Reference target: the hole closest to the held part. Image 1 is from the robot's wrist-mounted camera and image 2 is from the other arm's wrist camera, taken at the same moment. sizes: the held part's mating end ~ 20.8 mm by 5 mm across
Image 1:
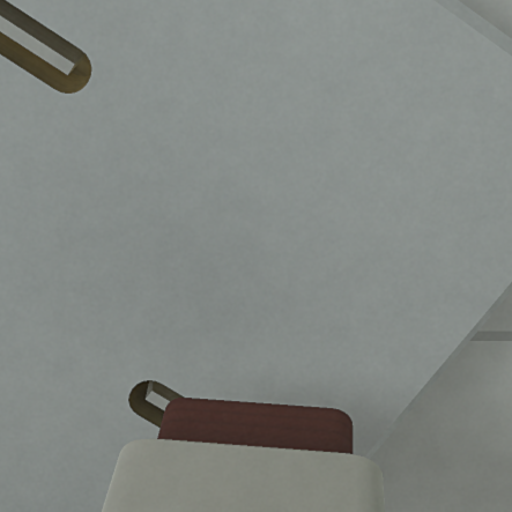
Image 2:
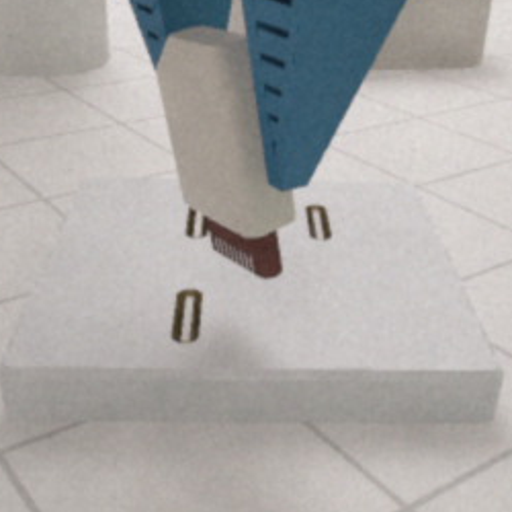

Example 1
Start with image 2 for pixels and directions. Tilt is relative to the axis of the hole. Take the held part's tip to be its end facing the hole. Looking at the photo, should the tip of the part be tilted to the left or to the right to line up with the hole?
To the left.

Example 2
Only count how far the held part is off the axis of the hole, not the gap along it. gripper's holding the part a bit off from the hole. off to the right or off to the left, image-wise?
to the right

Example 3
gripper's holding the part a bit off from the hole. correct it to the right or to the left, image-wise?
to the left

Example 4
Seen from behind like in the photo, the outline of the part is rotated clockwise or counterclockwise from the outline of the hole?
counterclockwise

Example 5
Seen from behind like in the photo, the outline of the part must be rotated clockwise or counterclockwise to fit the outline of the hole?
clockwise

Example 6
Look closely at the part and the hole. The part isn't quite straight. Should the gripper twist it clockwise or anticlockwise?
clockwise
